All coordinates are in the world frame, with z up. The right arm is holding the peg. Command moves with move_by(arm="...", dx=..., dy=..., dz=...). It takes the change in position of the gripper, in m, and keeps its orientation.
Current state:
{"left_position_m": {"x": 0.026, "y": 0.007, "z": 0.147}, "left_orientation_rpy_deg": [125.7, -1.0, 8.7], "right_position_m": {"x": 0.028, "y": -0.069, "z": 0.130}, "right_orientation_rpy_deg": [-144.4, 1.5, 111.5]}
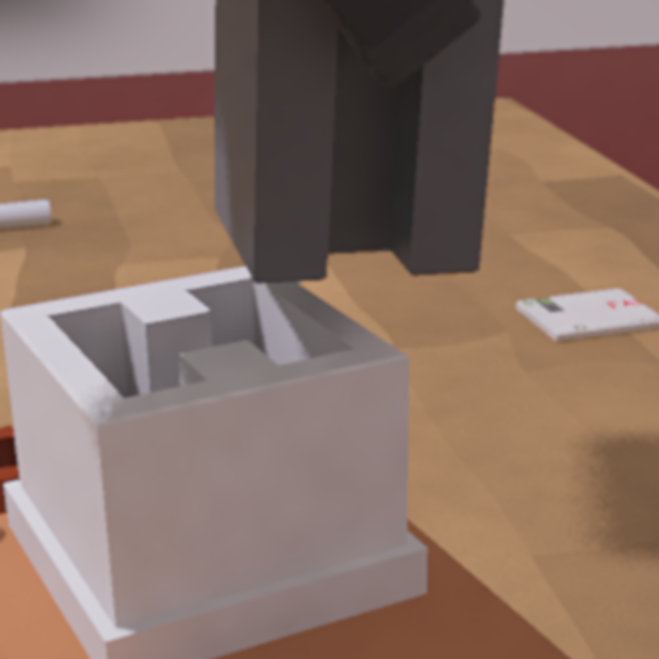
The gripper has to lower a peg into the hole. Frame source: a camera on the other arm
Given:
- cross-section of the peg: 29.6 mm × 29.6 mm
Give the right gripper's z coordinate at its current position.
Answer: 0.130 m
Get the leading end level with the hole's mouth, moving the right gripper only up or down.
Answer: move_by(arm="right", dx=0.000, dy=0.000, dz=-0.008)
